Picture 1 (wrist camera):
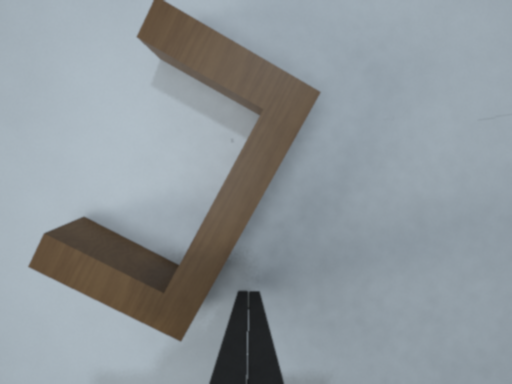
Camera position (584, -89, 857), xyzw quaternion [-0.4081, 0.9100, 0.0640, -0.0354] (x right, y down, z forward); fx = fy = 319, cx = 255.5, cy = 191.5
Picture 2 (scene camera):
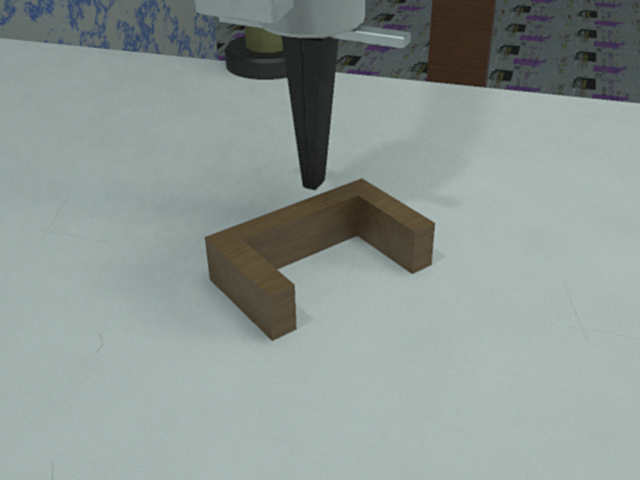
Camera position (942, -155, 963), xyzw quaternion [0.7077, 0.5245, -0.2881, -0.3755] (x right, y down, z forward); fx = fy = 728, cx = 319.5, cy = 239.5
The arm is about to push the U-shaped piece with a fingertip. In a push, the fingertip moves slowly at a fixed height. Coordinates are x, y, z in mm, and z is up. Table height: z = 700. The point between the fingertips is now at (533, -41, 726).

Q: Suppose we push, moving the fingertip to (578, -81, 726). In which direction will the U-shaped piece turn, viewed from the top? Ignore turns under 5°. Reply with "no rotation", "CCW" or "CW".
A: CCW

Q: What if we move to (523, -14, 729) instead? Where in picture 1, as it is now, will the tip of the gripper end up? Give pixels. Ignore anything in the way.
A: (217, 363)

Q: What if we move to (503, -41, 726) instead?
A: (293, 352)

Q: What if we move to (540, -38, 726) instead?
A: (230, 298)

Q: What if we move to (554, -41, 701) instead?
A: (221, 252)

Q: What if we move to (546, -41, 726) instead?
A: (228, 284)

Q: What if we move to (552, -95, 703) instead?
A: (305, 186)
